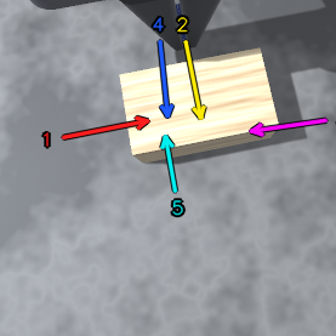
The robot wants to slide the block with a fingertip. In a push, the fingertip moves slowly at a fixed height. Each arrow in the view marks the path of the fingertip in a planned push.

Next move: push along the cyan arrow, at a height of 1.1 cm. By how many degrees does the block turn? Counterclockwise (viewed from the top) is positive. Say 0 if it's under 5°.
-20
